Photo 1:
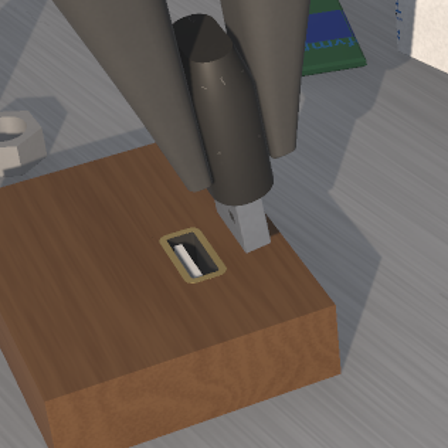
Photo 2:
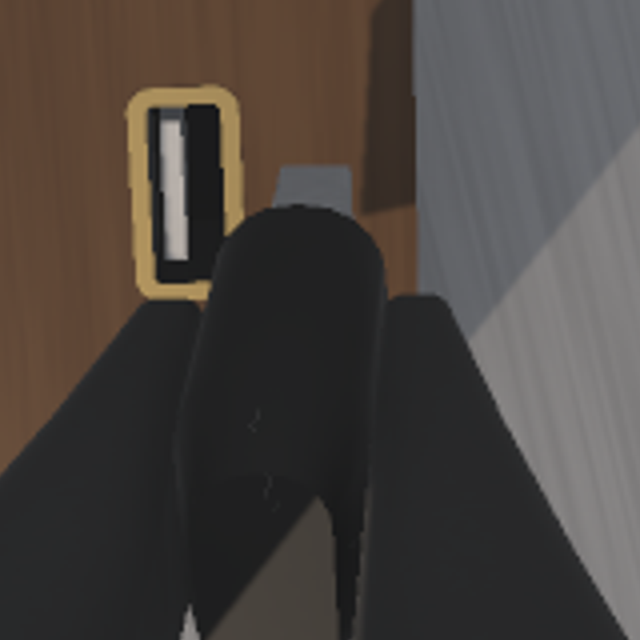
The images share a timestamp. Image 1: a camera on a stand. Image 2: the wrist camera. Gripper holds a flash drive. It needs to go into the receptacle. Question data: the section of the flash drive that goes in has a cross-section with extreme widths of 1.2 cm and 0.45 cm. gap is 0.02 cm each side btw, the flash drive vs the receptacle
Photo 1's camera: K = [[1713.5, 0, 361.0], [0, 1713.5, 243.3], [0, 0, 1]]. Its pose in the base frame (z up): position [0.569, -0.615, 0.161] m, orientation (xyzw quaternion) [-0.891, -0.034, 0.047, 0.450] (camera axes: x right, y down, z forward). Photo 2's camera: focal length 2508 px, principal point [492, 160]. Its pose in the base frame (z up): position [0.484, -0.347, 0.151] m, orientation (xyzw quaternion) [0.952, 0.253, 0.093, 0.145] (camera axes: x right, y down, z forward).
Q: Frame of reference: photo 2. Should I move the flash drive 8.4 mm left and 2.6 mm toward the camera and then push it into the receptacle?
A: No. Tilt the flash drive's back end 6° right and 5° toward the camera, pivoting on its tip. Then make that move, and push it straight in.
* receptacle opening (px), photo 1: [192, 254]
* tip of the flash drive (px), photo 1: [243, 227]
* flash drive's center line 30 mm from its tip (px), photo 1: [210, 81]
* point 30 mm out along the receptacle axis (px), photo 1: [170, 97]
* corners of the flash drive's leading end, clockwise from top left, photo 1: [216, 212], [241, 201], [271, 243], [246, 254]
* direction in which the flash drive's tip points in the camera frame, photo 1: [0.12, 0.72, 0.68]
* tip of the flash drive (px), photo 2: [319, 249]
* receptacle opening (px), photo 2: [187, 195]
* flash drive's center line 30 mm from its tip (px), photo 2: [279, 496]
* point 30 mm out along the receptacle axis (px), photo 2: [180, 382]
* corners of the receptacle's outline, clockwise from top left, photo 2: [144, 106], [220, 103], [228, 281], [154, 284]
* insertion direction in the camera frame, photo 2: [-0.10, -0.32, 0.94]
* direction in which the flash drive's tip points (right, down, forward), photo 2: [0.01, -0.41, 0.91]
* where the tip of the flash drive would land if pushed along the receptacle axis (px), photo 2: [317, 227]
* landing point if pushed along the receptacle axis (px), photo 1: [246, 248]
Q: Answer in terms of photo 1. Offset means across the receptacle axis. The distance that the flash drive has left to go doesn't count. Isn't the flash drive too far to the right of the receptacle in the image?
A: Yes
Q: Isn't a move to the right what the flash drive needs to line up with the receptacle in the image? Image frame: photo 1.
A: No
